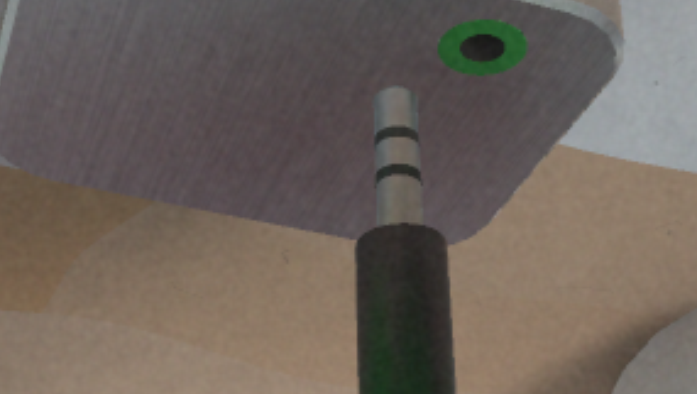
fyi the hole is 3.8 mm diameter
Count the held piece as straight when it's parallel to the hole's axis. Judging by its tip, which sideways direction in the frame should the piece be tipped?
Right

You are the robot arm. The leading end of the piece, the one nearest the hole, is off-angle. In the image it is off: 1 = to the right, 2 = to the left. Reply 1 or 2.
2

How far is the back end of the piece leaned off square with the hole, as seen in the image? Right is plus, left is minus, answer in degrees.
2°

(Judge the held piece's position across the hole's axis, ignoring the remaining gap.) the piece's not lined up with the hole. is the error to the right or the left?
to the left

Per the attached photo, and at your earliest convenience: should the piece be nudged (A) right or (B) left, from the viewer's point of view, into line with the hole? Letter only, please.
A
